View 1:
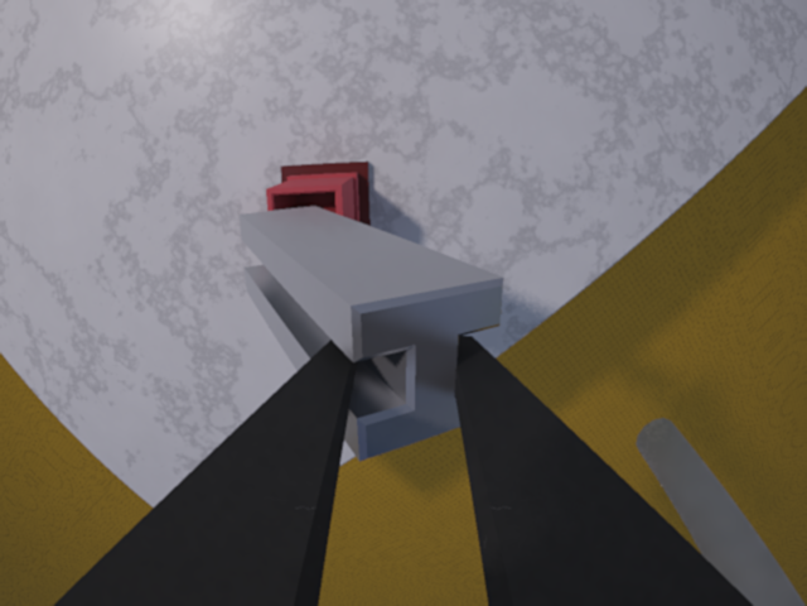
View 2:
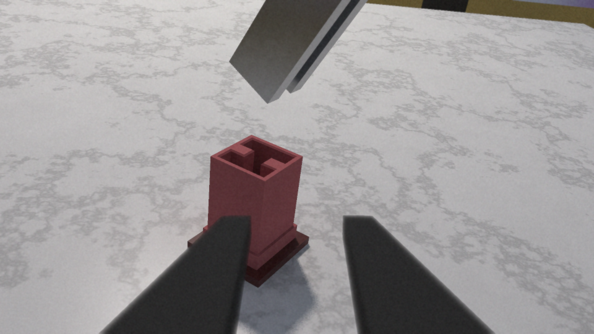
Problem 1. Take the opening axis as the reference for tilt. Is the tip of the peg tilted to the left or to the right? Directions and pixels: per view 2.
The tip is tilted to the left.
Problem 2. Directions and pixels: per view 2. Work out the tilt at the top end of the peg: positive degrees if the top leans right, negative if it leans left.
+23°
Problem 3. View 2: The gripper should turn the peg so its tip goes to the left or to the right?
So the tip goes to the right.
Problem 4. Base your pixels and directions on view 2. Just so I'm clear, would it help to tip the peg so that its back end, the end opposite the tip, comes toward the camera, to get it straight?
No
